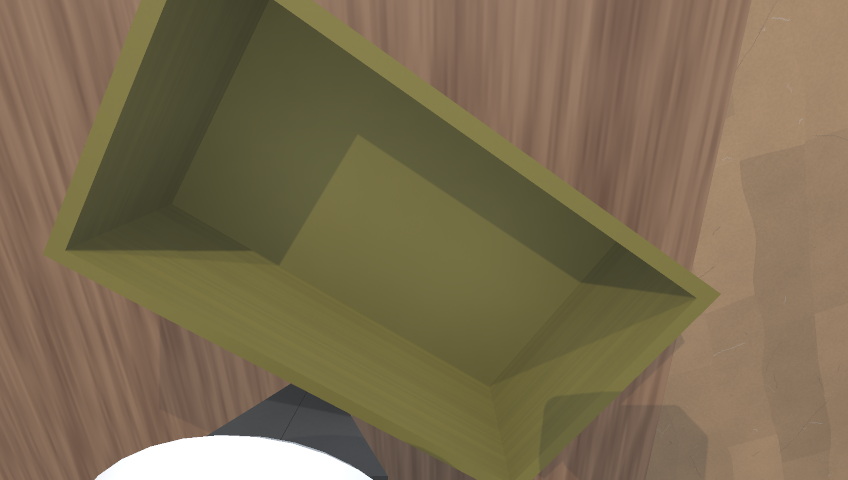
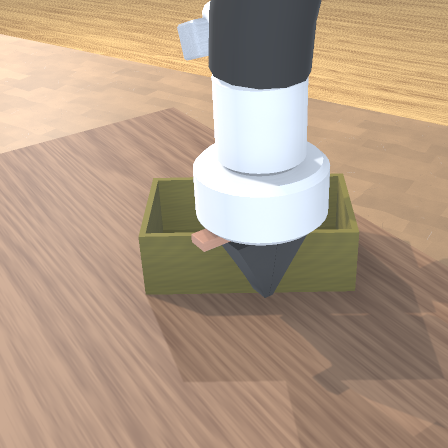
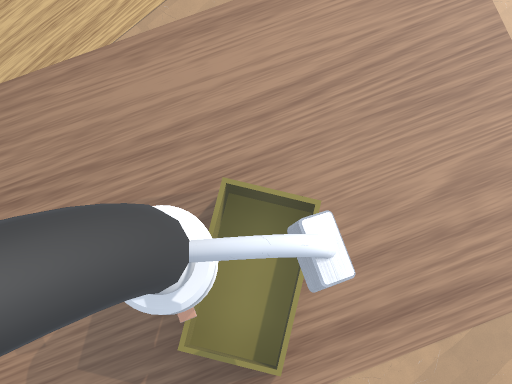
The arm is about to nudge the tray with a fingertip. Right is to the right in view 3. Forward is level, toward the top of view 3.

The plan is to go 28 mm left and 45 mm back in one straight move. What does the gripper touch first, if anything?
Nothing
